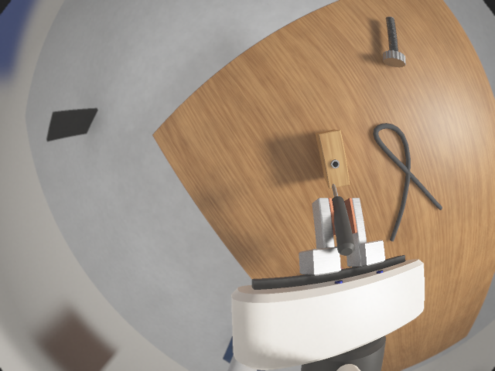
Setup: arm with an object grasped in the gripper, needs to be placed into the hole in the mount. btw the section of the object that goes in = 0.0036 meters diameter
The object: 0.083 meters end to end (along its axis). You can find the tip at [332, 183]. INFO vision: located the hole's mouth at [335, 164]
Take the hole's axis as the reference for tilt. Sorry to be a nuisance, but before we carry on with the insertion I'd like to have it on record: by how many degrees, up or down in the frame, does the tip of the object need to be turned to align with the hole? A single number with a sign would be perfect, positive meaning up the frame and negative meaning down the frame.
-11°

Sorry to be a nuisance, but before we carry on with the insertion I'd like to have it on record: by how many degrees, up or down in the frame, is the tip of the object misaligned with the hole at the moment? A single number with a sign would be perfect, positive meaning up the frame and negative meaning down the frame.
+11°

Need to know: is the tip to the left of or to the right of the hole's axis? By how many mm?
left, 2.4 mm

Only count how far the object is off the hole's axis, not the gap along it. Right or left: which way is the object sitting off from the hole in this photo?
left

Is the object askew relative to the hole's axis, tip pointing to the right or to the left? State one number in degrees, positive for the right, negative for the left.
0

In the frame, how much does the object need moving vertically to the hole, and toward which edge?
16.2 mm, toward the top edge

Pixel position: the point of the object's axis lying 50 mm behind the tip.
[340, 217]

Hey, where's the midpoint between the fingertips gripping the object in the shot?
[336, 200]

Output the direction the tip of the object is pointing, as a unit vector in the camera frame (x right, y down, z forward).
[0.27, -0.50, 0.82]

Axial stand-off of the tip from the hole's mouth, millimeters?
Can't tell exactly when looking along the axis: roughly 5 to 25 mm. A side view would settle it.

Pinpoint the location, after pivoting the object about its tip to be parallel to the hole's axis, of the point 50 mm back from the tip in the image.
[343, 204]

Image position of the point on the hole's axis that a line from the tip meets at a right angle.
[337, 166]

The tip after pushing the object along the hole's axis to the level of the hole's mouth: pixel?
[331, 180]
